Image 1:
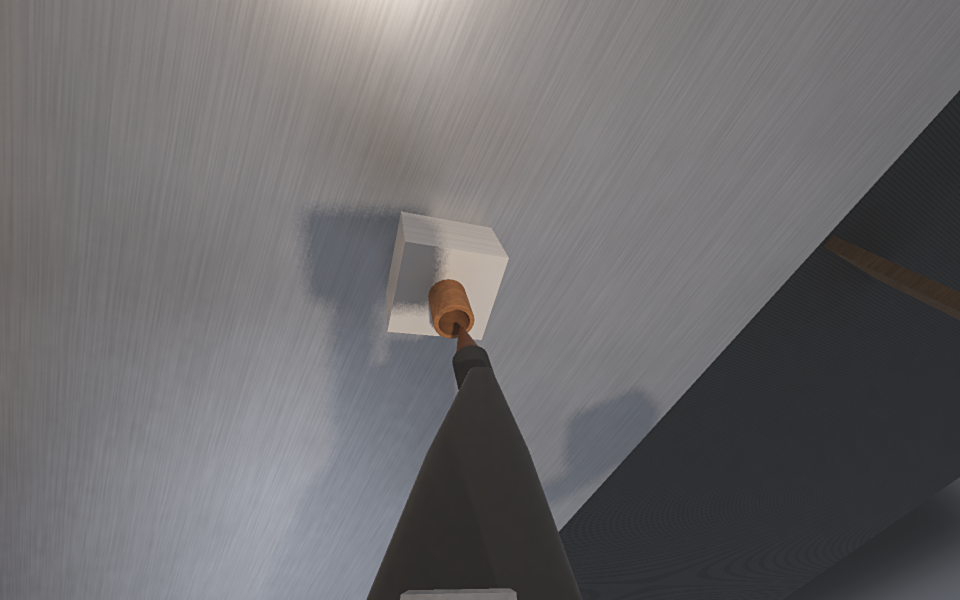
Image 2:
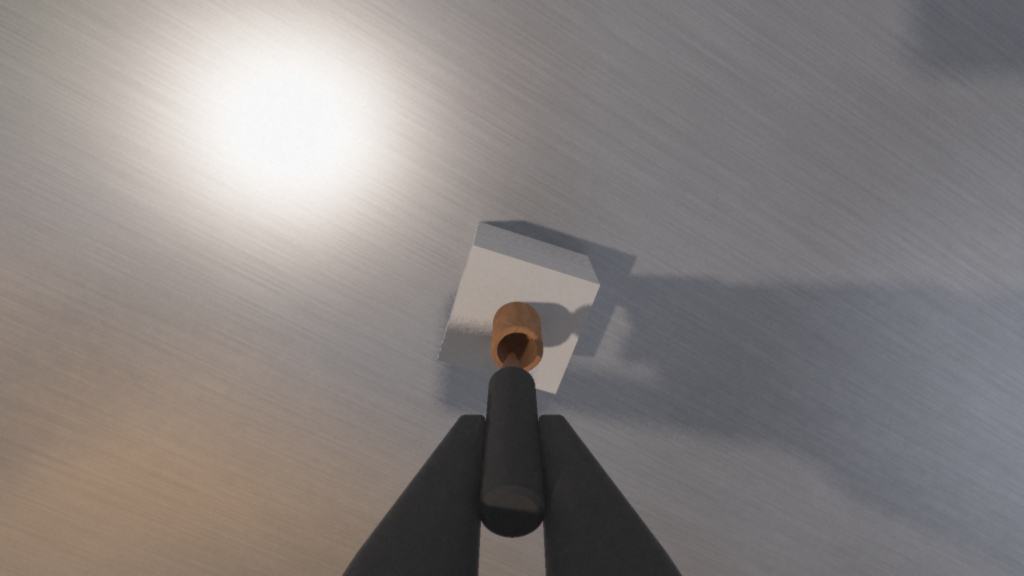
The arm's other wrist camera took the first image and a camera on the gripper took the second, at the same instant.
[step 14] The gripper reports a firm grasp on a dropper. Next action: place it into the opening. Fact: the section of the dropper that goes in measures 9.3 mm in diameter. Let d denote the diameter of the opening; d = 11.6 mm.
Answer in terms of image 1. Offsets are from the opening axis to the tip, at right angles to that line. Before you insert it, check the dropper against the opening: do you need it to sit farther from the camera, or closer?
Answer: Farther
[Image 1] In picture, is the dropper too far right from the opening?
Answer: Yes
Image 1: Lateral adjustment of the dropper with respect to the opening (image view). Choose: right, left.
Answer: Left
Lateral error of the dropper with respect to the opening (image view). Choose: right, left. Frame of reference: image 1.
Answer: Right
